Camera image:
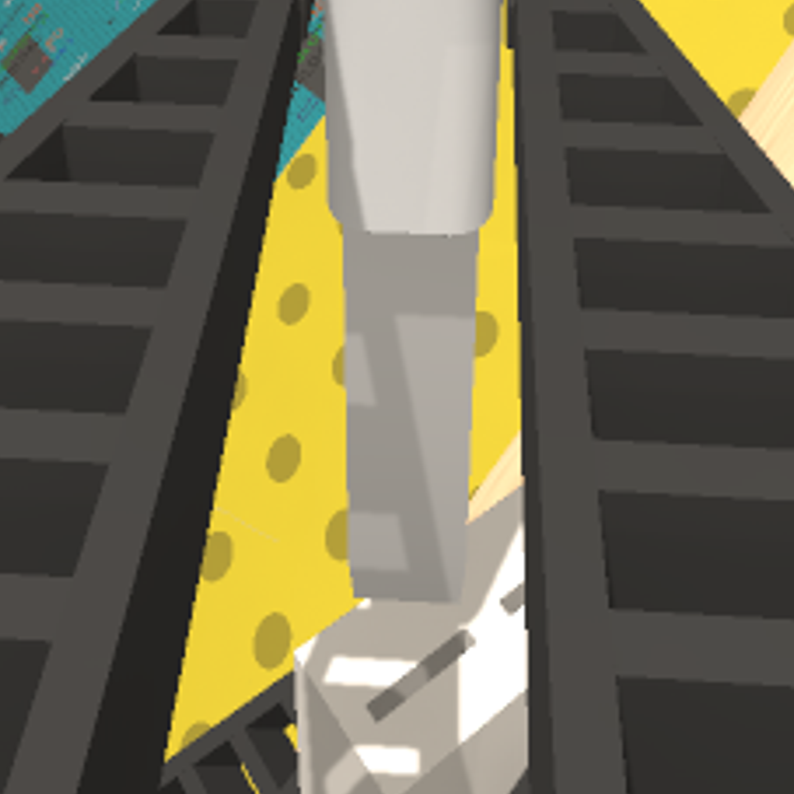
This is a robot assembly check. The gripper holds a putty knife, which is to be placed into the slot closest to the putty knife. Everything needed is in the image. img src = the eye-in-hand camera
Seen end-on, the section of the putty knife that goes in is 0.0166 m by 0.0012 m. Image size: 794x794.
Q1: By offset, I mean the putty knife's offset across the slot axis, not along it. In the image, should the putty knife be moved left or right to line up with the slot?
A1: Right
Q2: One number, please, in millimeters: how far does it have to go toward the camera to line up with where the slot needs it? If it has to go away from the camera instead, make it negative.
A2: +4.1 mm
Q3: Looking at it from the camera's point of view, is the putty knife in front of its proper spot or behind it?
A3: behind
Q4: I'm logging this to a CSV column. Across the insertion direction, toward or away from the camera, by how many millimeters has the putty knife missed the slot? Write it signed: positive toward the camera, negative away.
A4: -4.1
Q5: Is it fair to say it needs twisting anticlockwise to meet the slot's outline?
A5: Yes
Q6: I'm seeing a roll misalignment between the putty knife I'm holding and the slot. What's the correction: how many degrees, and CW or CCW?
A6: 40° CCW
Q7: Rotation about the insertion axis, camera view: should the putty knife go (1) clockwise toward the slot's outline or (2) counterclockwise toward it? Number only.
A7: 2
